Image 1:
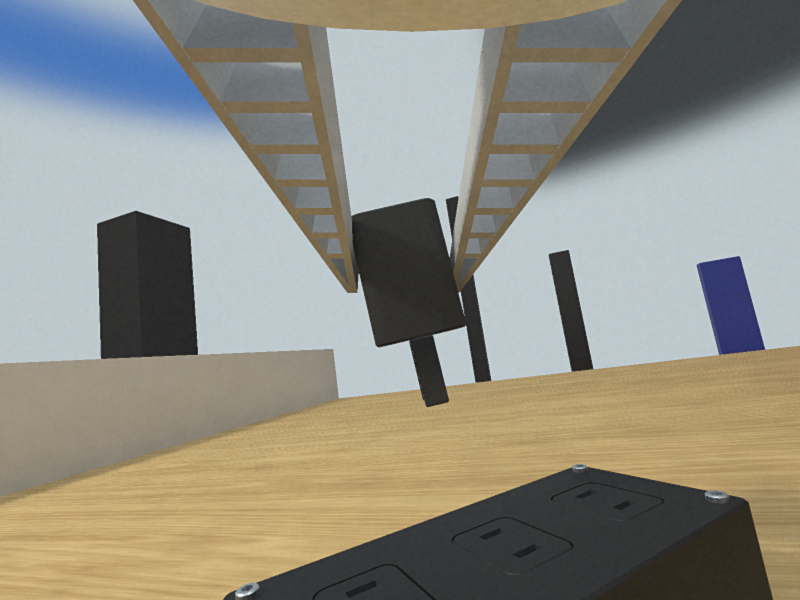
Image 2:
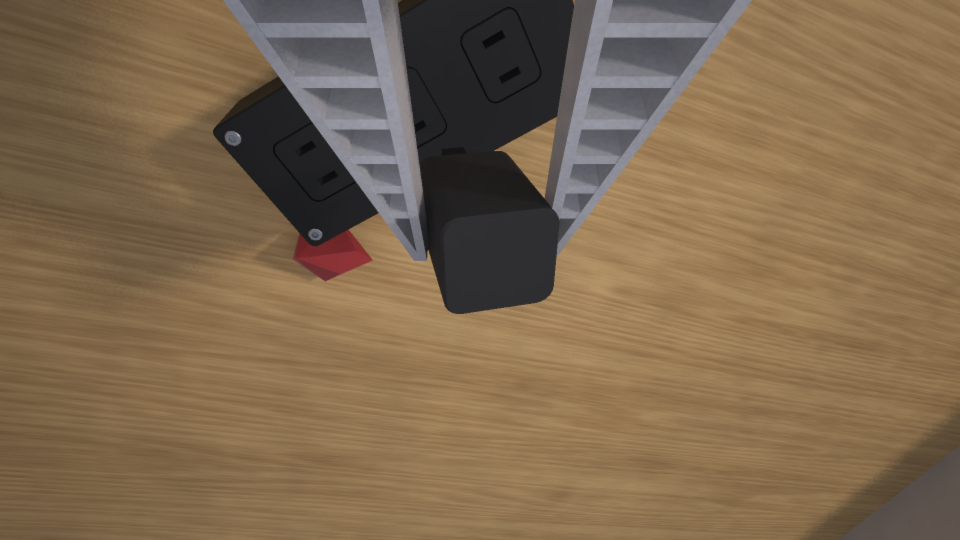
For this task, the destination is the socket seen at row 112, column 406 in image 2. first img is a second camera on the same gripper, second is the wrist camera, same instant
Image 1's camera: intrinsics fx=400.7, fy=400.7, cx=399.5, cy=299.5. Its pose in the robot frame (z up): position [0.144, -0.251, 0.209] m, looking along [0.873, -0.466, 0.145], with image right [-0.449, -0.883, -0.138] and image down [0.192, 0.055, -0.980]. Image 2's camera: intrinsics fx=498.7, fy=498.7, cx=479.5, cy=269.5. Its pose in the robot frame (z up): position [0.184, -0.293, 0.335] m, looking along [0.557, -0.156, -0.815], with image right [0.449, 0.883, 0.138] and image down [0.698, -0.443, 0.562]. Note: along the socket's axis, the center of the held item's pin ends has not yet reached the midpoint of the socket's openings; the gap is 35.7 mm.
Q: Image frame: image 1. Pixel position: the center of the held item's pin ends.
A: (435, 401)
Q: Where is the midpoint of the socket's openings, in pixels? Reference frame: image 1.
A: (509, 541)
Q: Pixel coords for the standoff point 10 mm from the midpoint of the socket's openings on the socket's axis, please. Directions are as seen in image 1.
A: (502, 499)
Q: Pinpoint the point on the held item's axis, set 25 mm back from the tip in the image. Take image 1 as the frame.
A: (414, 314)
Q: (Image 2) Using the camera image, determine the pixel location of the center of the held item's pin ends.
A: (453, 170)
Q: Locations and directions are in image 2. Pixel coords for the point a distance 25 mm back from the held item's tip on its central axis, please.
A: (471, 206)
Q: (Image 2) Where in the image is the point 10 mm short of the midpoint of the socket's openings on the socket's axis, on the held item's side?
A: (406, 121)
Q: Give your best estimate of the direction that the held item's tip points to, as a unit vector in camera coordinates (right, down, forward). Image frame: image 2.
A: [-0.23, -0.53, 0.82]
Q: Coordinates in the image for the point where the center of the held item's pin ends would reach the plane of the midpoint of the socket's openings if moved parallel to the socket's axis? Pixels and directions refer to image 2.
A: (443, 130)
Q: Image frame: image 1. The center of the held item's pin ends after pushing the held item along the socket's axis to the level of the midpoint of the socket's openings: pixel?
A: (455, 537)
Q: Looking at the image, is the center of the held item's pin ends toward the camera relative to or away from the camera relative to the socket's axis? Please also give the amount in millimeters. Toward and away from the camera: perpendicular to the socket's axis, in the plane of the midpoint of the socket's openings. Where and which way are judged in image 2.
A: 8.0 mm away
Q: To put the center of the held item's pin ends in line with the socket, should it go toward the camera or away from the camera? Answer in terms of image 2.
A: Toward
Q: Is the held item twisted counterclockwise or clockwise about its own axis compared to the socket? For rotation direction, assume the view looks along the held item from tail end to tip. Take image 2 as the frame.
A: Clockwise
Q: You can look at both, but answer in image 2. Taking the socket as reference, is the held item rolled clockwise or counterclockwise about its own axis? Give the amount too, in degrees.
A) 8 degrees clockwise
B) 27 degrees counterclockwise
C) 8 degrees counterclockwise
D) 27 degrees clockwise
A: D
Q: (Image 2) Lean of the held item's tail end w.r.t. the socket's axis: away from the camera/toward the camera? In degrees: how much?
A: 1 degree toward
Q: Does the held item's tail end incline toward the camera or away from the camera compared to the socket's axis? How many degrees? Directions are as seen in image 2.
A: 1 degree toward
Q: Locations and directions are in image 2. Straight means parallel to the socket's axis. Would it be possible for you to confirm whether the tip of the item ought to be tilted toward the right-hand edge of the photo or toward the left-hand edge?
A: It ought to be tilted toward the right-hand edge.
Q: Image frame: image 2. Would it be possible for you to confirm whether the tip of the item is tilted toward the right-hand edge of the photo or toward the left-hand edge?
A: It is tilted toward the left-hand edge.
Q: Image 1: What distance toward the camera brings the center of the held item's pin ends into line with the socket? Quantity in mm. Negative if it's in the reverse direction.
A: +5.3
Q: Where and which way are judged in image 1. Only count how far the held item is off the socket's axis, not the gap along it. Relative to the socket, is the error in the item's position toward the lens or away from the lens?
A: Away from the lens
